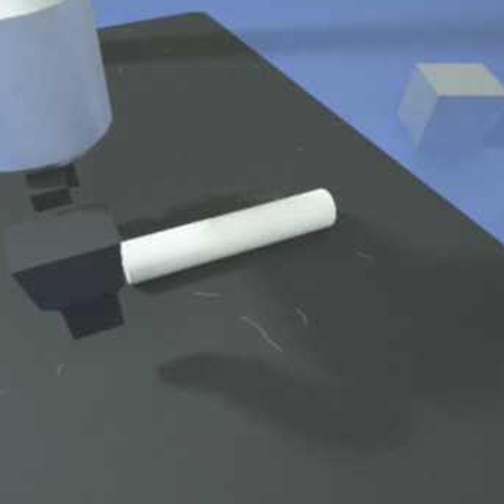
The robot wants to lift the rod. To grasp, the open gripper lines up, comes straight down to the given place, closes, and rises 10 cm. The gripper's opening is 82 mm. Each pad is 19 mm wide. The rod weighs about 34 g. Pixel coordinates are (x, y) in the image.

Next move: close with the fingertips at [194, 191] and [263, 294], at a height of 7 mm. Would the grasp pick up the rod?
Yes.
